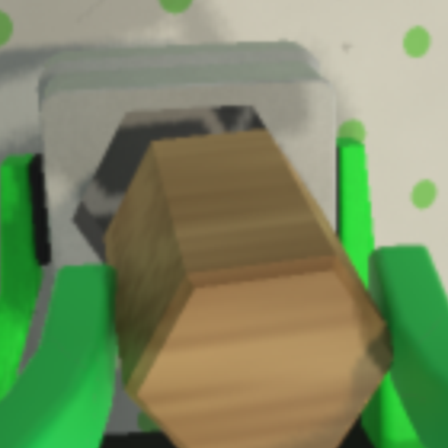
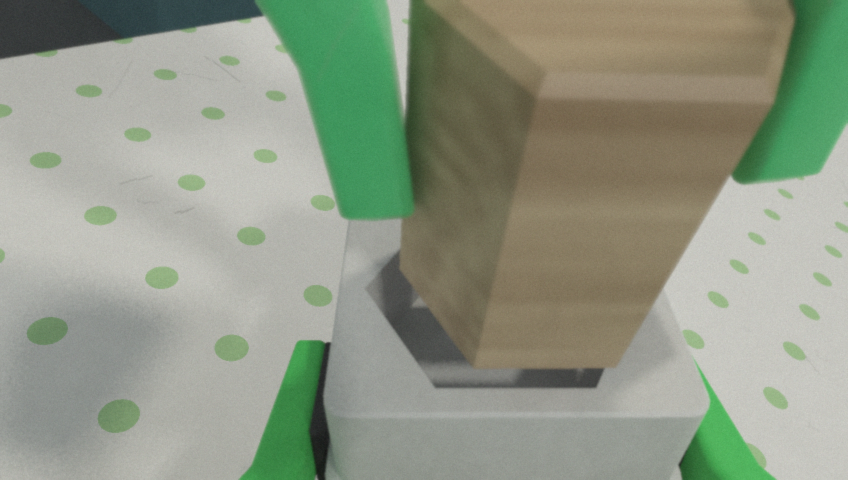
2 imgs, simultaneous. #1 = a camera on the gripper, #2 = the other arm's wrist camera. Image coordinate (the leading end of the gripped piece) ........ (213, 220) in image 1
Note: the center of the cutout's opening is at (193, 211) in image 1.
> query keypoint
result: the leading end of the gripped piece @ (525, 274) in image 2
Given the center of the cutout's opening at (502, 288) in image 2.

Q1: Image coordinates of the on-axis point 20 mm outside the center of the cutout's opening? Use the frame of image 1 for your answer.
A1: (206, 263)
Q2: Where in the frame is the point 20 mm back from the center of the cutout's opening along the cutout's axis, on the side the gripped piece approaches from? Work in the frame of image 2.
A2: (518, 151)
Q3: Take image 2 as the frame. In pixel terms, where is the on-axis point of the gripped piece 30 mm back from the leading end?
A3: (589, 57)
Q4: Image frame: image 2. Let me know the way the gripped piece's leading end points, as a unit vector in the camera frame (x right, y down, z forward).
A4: [-0.05, 0.65, 0.76]
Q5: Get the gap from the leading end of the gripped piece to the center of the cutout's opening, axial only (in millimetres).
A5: 2.8 mm
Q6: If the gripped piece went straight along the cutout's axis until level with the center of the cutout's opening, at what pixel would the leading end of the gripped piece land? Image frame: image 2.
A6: (523, 290)
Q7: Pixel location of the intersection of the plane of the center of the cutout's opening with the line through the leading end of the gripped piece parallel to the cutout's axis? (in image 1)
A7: (211, 213)
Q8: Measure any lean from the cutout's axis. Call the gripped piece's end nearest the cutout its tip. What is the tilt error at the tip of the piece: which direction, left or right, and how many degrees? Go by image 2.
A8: Left, 5°
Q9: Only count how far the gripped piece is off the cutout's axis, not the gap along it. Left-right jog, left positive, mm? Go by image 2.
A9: 2.6 mm
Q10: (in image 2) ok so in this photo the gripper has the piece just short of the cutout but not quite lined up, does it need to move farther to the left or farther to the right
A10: farther to the left
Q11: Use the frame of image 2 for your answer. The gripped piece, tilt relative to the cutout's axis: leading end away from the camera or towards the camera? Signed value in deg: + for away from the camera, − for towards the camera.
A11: 8
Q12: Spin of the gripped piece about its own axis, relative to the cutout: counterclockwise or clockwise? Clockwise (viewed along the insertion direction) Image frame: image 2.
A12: Counterclockwise
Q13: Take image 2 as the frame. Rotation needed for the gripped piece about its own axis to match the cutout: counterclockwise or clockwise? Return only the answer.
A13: Clockwise
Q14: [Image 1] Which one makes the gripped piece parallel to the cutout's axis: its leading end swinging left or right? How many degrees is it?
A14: Right, 1°
